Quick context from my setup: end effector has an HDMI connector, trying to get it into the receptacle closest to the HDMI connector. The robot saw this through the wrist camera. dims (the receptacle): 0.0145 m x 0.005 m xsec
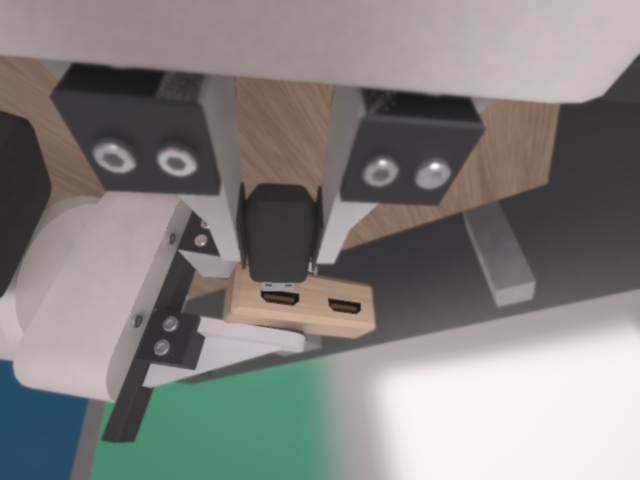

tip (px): x=278, y=285
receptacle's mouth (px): x=280, y=297
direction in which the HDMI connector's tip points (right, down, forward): [-0.12, 0.56, 0.82]
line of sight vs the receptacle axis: 27°
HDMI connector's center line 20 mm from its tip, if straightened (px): x=302, y=260
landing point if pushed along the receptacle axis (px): x=268, y=295

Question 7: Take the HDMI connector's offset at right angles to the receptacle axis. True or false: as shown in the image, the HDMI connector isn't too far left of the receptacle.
False

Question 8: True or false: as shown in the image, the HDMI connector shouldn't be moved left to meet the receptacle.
True

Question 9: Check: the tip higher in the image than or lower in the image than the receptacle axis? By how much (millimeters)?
higher, 0.1 mm

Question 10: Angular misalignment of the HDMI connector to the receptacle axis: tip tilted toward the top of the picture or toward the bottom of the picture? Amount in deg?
down, 4°

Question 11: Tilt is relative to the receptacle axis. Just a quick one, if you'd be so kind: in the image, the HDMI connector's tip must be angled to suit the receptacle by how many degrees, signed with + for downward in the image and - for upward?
-4°

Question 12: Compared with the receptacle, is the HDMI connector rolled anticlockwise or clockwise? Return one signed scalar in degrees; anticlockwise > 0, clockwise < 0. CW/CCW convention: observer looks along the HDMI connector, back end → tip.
0
